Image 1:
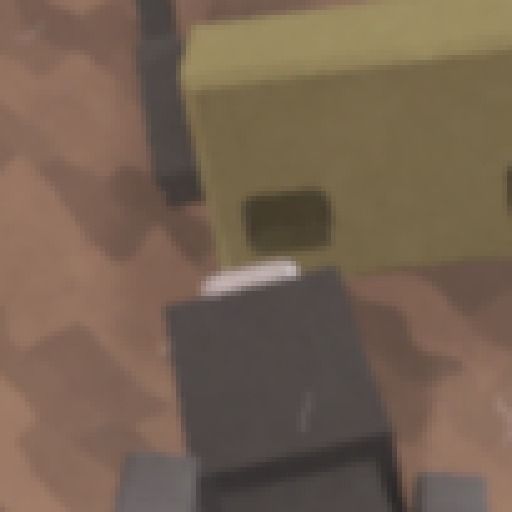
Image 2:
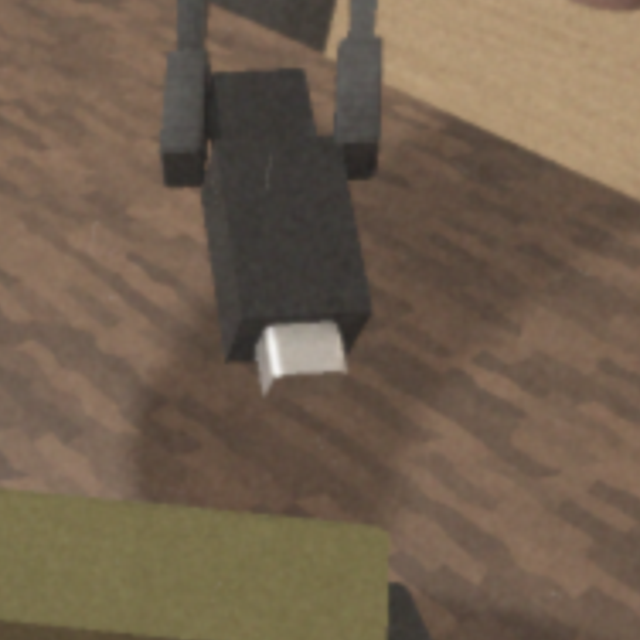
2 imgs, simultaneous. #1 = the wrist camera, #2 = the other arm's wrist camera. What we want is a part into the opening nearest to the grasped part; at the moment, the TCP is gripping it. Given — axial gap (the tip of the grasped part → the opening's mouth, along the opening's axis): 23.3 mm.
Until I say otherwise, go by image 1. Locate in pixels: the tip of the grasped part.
[253, 299]

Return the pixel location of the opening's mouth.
[288, 222]

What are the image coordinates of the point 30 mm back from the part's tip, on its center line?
[295, 473]

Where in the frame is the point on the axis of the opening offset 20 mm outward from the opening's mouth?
[279, 310]

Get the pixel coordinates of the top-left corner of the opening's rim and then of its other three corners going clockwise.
[237, 197], [327, 185], [338, 246], [250, 257]

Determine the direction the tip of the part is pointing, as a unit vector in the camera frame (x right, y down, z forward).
[-0.18, -0.60, 0.78]

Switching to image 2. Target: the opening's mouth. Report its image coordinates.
[276, 560]

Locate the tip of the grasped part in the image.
[304, 385]

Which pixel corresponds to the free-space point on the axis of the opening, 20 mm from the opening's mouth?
[283, 418]

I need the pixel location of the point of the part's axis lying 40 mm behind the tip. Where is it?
[262, 136]

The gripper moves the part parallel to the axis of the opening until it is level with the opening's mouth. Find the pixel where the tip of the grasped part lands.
[296, 554]

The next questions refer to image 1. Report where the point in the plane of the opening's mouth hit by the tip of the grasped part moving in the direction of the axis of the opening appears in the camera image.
[266, 196]

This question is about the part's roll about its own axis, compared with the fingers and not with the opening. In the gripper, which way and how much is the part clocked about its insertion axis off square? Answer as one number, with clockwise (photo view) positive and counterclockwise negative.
-14°

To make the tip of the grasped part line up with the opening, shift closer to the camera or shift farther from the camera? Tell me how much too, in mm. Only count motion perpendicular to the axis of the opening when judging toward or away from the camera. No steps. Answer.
Farther, 2.8 mm

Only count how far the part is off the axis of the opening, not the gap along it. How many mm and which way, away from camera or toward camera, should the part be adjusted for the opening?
2.8 mm away from the camera.

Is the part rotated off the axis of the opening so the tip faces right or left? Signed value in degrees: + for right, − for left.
-11

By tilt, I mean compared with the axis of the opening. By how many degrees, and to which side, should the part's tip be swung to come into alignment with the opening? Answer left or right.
11 degrees, right

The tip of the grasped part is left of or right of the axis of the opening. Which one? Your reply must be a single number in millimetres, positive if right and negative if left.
-2.8

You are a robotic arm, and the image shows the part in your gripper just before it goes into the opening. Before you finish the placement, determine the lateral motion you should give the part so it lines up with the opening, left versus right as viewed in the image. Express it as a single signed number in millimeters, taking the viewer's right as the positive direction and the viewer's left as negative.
+2.8 mm
